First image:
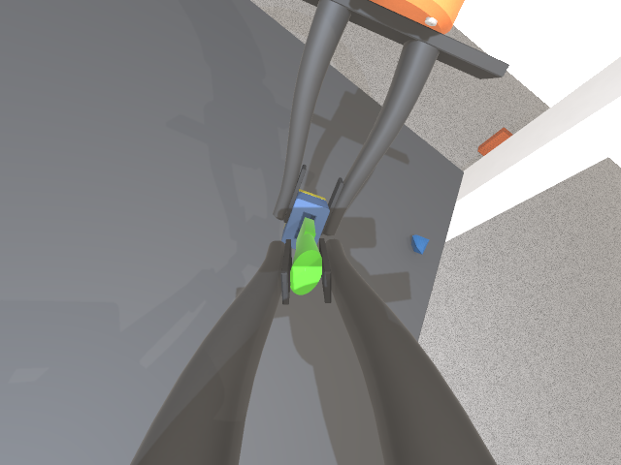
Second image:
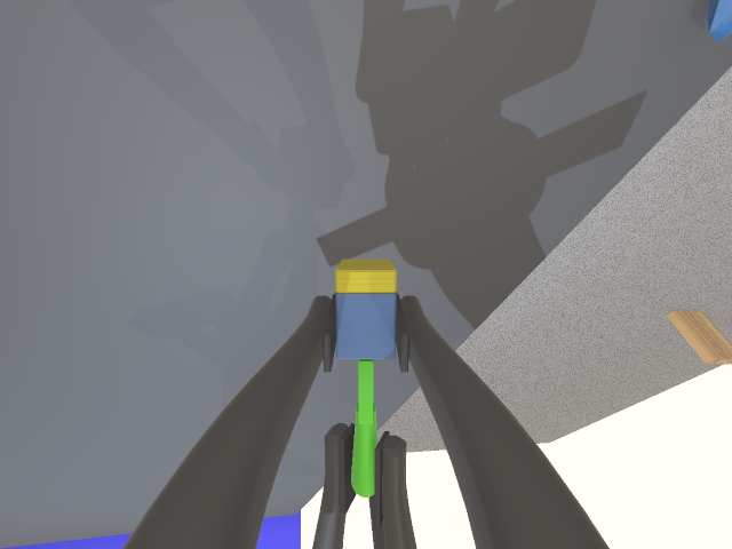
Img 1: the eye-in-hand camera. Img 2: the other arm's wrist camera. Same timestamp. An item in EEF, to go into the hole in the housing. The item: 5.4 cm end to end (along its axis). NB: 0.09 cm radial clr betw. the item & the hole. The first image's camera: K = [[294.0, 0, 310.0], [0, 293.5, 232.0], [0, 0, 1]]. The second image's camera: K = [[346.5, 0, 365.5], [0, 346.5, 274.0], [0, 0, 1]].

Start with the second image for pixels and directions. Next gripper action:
It's lined up and straight, so guide it straight in.
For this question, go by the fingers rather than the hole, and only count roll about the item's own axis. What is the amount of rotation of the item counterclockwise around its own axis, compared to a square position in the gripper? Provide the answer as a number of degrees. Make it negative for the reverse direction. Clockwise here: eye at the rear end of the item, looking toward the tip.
-21
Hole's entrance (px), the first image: (305, 227)
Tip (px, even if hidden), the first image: (305, 230)
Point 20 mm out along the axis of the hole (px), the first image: (305, 239)
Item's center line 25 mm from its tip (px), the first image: (305, 245)
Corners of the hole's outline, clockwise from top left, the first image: (303, 212), (315, 216), (306, 242), (294, 238)
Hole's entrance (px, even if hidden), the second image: (366, 343)
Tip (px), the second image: (365, 354)
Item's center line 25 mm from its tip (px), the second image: (365, 412)
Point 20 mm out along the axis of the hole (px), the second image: (366, 391)
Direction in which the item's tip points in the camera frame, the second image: [0.00, -0.99, -0.17]
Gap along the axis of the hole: 4.2 mm
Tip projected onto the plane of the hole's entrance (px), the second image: (365, 343)
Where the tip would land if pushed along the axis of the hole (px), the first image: (304, 227)
